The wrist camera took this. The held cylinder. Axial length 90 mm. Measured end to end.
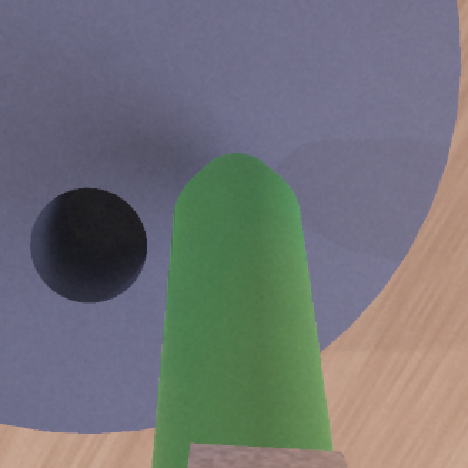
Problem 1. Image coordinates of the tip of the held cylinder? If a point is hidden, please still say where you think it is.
(236, 190)

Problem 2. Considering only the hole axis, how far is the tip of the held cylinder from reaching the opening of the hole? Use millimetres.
Unclear when looking along the axis: roughly 0 to 14 mm. A look from the side would help.

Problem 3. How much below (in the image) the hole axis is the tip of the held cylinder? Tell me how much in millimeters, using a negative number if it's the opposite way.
-7.2

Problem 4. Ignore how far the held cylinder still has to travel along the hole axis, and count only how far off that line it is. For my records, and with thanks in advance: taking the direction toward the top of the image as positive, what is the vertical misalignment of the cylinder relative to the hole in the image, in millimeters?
+7.2 mm

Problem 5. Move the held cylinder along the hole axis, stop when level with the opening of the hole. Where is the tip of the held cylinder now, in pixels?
(234, 183)

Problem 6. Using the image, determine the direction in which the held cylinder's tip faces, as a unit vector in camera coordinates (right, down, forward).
[-0.02, -0.44, 0.90]

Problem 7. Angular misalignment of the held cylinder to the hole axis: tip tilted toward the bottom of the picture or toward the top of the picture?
Up

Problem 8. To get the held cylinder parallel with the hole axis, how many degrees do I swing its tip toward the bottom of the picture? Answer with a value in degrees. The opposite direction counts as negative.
18

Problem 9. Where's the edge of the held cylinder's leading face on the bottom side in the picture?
(236, 226)

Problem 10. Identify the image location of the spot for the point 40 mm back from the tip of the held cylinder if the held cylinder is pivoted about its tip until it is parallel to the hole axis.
(251, 240)

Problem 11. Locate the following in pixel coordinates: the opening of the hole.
(88, 245)

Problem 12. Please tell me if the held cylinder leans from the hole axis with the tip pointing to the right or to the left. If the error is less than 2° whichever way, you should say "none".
none

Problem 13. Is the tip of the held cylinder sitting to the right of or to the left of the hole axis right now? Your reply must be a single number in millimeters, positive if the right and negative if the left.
16.9

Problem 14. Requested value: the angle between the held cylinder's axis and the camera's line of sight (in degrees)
24°

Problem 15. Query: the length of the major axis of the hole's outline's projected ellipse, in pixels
117 px

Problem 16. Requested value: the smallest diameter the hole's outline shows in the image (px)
114 px

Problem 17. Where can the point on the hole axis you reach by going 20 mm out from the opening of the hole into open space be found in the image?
(70, 274)

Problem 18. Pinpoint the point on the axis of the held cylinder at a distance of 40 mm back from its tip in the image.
(241, 392)
